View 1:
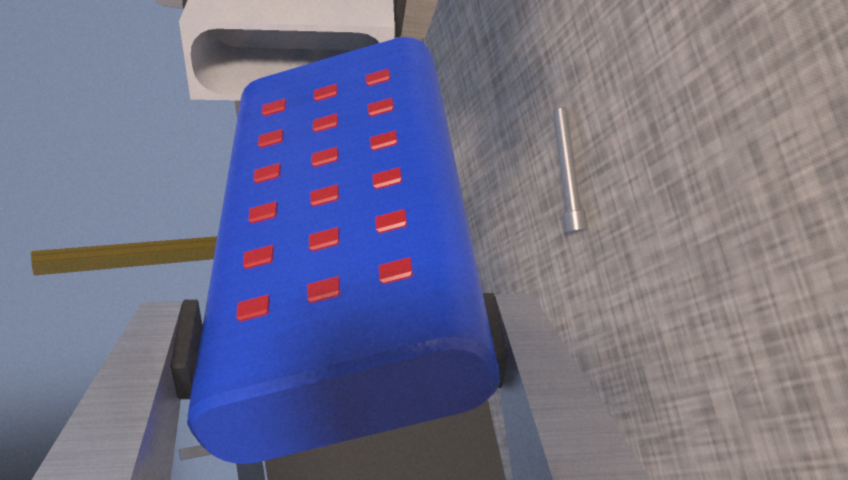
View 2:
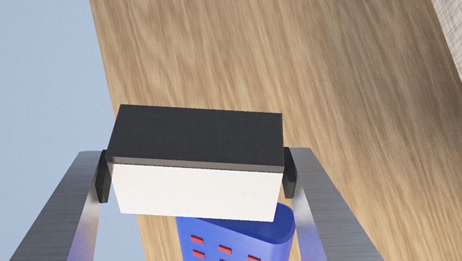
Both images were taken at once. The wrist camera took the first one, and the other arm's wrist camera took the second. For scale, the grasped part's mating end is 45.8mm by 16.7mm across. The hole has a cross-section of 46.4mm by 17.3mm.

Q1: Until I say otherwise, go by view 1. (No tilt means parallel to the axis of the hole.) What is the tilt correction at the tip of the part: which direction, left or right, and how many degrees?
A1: Right, 2°
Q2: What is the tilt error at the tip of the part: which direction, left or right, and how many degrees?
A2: Left, 2°
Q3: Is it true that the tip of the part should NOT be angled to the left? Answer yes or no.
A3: yes
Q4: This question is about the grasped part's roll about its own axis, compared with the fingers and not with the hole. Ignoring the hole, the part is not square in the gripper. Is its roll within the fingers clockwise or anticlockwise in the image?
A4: Anticlockwise
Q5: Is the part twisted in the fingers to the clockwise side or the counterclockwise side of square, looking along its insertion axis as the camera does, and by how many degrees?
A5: the counterclockwise side, 18 degrees
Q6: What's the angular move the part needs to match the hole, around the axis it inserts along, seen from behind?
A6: 18 degrees clockwise
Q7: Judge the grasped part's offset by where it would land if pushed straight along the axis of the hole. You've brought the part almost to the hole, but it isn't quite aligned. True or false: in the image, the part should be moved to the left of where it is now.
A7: True
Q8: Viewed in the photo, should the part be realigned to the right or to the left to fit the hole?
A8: Left
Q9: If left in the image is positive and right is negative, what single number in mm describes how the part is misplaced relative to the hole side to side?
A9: -11.9 mm
